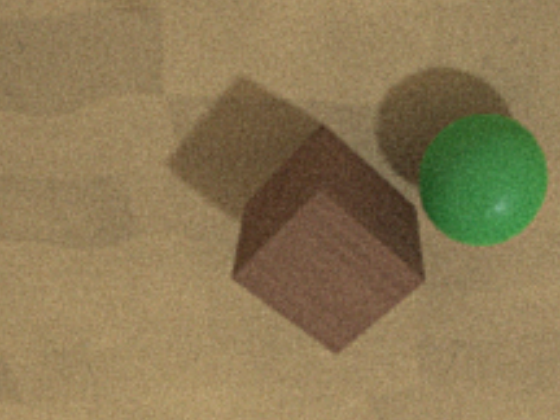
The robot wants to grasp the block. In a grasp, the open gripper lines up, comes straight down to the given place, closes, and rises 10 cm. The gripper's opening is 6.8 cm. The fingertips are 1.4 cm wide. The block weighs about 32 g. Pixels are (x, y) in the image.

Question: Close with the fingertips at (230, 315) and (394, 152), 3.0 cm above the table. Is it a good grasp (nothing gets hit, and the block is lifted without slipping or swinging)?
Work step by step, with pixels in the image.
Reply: Way in: clear.
The fingers overlap it by 1.0 cm from their tips.
Width at the pads: 3.5 cm
Once gripped, the pads press on it head-on.
Weight: about 32 g
Center of mass: (329, 240), 0.9 cm horizontally from the middle of where it's gripped
The pads can hold that.
Answer: Yes.
